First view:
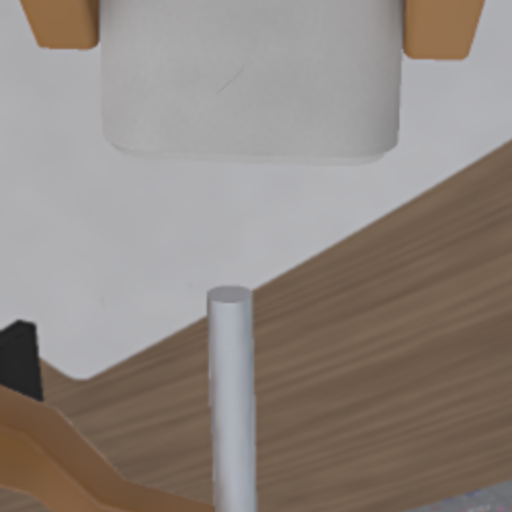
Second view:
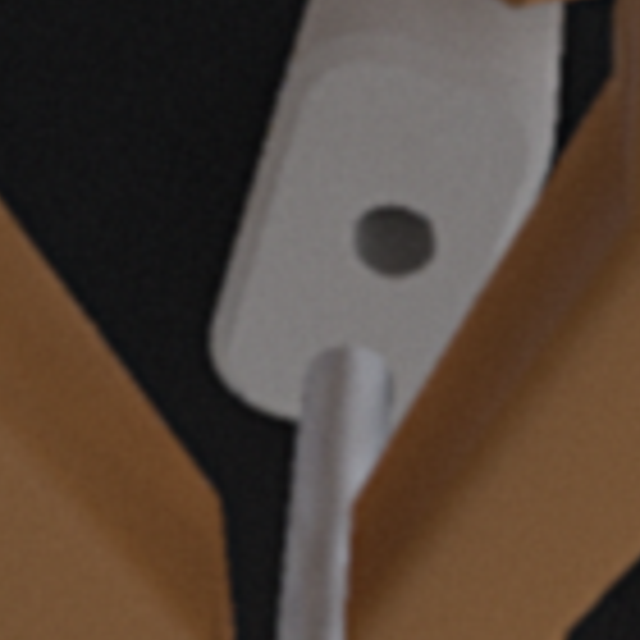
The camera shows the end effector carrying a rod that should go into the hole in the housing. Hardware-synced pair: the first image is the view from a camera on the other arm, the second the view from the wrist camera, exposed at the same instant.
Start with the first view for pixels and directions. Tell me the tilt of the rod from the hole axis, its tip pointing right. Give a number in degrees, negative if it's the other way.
-1
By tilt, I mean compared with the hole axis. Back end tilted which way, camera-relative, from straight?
Toward the camera.
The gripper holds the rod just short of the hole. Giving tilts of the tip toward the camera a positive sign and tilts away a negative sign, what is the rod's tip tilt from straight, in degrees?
-4°
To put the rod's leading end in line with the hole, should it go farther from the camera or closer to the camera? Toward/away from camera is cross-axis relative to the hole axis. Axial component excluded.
Closer
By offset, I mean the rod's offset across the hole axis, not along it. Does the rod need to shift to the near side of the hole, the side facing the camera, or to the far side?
near
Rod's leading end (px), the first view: [229, 293]
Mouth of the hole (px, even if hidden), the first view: [236, 142]
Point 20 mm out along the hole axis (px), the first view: [236, 277]
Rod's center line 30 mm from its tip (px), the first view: [234, 470]
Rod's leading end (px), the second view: [348, 382]
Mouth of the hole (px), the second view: [392, 242]
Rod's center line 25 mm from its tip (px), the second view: [331, 606]
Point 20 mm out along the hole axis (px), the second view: [369, 374]
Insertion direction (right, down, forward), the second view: [0.08, -0.71, 0.70]
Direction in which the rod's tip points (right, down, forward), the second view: [0.02, -0.74, 0.67]
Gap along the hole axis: 23 mm
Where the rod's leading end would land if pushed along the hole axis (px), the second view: [378, 225]
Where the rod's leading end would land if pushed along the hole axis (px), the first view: [229, 138]
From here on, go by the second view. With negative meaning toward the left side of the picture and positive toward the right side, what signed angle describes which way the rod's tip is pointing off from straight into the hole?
-4°
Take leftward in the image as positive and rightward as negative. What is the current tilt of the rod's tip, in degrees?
4°
